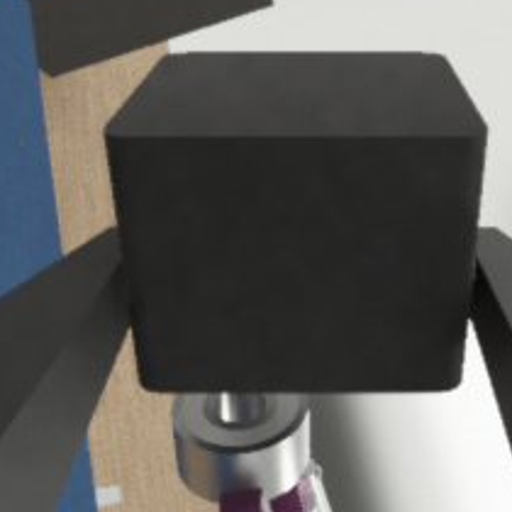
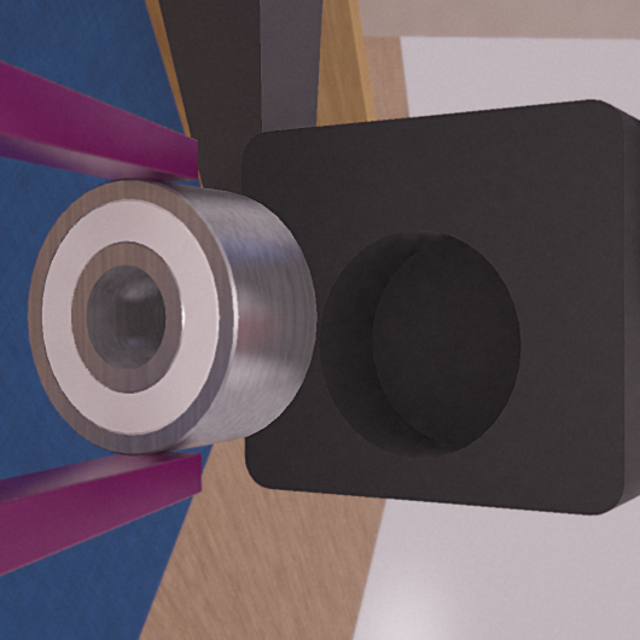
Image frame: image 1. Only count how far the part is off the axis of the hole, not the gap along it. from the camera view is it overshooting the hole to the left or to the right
to the left

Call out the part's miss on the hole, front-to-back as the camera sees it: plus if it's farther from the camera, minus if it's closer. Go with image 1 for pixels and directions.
-2.9 mm

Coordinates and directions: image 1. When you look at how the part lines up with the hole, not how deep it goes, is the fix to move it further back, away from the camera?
Yes
